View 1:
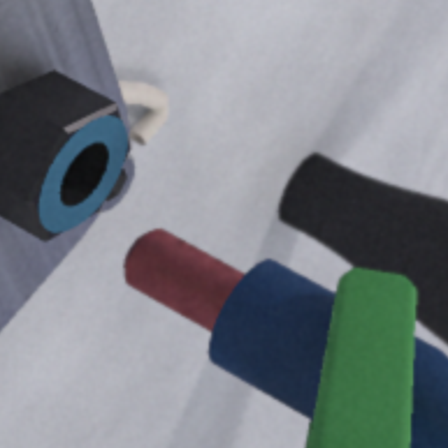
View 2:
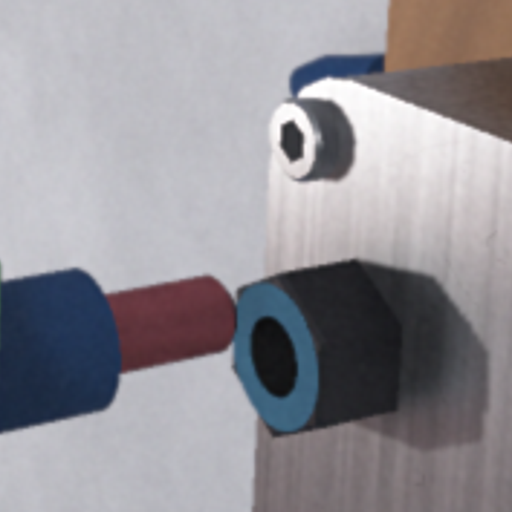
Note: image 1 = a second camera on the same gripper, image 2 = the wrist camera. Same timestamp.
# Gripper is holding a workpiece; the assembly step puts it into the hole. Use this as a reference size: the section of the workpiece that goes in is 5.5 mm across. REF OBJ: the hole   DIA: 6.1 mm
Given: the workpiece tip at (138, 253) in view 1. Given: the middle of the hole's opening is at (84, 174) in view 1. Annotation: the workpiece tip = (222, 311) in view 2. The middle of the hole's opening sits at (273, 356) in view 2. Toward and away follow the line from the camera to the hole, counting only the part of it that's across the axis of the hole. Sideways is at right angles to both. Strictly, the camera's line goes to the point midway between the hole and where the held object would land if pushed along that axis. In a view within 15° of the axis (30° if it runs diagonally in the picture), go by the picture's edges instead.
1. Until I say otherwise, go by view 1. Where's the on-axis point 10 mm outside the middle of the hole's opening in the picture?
(180, 226)

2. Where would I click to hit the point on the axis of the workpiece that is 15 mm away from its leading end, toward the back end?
(284, 334)

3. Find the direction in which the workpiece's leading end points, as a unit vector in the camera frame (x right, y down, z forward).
[-0.87, -0.40, 0.30]

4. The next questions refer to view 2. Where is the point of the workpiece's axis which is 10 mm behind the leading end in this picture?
(98, 336)

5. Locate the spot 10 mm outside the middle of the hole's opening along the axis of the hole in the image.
(157, 381)

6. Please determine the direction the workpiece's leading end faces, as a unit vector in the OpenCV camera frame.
[0.88, -0.08, 0.47]

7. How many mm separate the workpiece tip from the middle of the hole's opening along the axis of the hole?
6.0 mm

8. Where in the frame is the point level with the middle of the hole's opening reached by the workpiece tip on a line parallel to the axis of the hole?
(292, 298)

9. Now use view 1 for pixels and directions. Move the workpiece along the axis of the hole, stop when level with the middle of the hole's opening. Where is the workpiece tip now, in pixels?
(83, 222)

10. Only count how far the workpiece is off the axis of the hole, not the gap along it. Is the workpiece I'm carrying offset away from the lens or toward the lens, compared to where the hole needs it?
It's offset away from the lens.

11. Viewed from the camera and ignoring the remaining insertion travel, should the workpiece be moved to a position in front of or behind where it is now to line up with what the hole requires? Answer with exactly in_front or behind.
in_front

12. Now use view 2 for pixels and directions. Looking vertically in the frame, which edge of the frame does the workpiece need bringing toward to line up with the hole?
The bottom edge

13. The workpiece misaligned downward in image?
No
